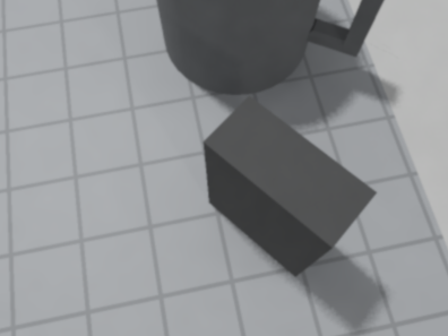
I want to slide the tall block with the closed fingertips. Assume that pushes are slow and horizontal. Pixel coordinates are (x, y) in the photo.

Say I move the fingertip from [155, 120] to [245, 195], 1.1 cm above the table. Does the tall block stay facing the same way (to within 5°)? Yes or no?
Yes
